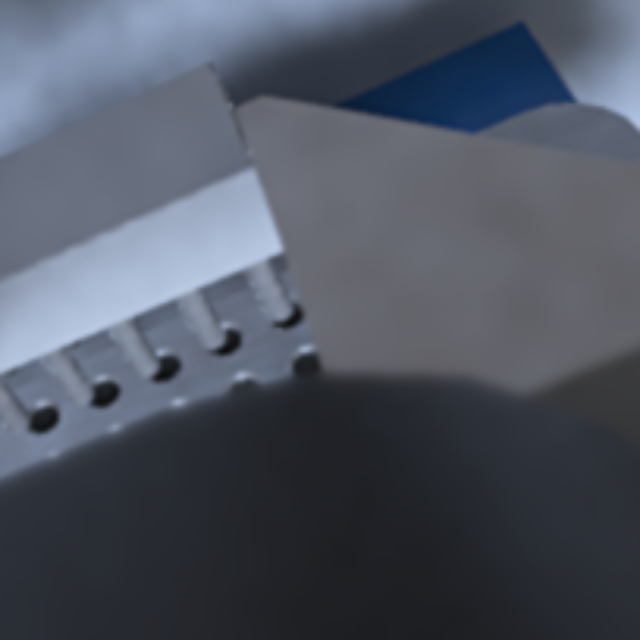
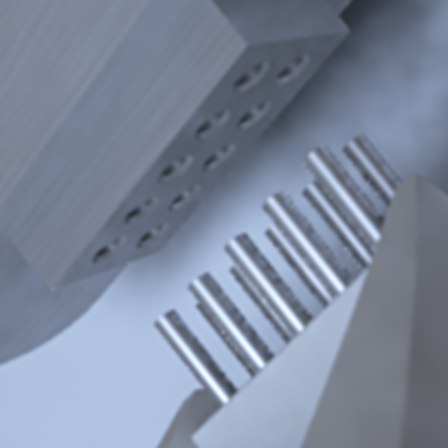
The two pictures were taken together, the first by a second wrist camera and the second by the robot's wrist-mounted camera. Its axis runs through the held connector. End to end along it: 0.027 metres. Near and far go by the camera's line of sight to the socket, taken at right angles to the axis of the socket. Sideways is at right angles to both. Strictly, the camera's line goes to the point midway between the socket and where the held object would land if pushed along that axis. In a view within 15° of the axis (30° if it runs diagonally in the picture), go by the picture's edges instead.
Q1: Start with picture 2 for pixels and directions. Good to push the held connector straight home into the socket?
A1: Yes. It's lined up and straight, so slide it straight in.
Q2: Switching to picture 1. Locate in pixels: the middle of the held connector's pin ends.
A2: [138, 339]
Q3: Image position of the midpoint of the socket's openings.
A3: [171, 391]
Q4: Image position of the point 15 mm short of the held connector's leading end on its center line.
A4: [90, 262]
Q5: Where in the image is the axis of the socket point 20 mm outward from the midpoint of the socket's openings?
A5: [110, 294]
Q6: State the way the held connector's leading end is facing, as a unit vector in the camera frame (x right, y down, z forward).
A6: [0.39, 0.60, 0.70]
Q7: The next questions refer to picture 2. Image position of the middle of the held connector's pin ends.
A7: [255, 233]
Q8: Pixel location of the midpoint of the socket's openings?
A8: [197, 163]
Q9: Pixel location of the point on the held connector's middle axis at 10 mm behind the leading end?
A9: [307, 298]
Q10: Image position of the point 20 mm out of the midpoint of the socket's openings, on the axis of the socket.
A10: [301, 293]
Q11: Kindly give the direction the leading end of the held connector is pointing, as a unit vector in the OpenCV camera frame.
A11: [-0.62, -0.78, 0.02]
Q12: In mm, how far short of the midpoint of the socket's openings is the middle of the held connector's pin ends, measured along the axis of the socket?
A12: 10.9 mm
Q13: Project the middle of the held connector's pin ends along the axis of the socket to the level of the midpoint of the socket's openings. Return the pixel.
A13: [198, 162]
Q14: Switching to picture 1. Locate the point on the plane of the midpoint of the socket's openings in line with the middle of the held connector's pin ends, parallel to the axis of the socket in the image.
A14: [170, 390]
